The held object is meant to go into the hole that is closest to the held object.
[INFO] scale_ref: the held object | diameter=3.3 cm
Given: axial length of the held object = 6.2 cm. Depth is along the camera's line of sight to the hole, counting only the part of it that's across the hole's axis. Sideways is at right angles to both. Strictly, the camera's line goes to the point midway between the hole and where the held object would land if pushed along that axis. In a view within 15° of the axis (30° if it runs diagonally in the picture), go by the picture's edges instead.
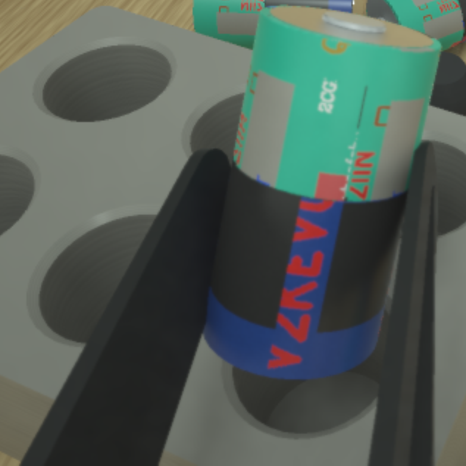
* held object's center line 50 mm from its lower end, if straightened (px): (256, 152)
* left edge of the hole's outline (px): (231, 373)
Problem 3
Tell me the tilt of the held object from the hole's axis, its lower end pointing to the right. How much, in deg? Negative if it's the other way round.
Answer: -19
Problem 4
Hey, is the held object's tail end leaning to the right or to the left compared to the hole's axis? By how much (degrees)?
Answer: right, 19°
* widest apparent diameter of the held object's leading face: 175 px
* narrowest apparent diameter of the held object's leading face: 94 px
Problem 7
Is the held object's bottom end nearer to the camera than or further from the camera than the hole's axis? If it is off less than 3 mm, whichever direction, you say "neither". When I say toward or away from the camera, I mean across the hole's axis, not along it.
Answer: neither
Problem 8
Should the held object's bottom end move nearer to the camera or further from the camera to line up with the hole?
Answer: further
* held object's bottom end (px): (292, 329)
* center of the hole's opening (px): (315, 347)
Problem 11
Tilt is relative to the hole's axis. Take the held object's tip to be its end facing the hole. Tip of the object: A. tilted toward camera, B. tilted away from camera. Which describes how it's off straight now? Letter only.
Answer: A
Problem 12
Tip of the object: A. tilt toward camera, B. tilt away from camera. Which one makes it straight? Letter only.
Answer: B
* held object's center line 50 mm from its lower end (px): (342, 83)
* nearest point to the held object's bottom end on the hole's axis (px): (309, 313)
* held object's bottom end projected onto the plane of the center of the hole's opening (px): (299, 362)
